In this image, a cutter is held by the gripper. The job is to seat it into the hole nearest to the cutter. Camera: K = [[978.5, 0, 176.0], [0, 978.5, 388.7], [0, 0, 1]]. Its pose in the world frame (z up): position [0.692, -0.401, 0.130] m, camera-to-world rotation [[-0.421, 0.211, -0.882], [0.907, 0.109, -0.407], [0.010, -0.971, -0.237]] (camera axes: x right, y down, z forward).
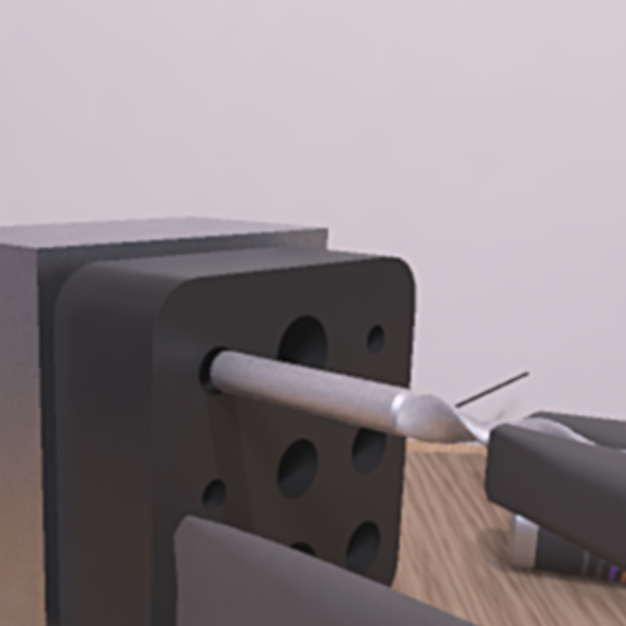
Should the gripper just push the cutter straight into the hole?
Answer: Yes. It's lined up and straight, so push it straight in.
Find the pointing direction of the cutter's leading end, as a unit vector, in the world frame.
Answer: [-0.39, -0.92, 0.00]
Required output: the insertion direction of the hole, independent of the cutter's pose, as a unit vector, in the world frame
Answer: [-0.39, -0.92, 0.00]
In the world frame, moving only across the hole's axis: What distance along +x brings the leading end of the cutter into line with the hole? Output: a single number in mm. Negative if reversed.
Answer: 0
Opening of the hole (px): x=217, y=370
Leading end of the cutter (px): x=222, y=370
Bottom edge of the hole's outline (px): x=211, y=395
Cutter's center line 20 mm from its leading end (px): x=330, y=395
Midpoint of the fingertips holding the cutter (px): x=506, y=452
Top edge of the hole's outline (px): x=222, y=346
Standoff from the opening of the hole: 1 mm
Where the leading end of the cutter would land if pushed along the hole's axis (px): x=216, y=368
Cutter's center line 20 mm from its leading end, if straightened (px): x=330, y=396
